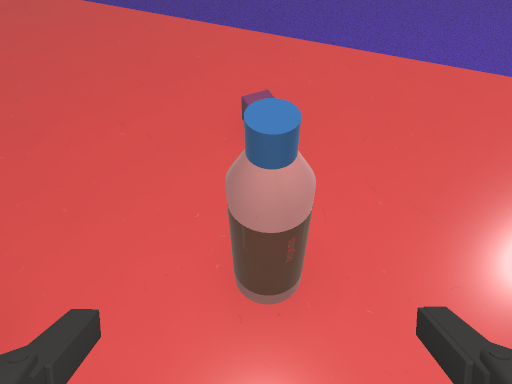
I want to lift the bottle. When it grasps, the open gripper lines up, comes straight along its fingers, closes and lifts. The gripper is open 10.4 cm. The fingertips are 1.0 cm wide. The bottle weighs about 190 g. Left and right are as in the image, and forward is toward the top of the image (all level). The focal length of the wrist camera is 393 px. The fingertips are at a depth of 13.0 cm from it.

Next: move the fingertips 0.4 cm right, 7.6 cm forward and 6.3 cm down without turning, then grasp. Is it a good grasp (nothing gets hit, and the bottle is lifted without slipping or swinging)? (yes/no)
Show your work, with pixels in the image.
Open fingertips: (175, 237) and (355, 235)
Their height above the table: 8.7 cm
Way in: clear.
The fingers overlap it by 0.6 cm from their tips.
They meet a corner or a slope.
That's too steep for friction to hold.
Answer: no
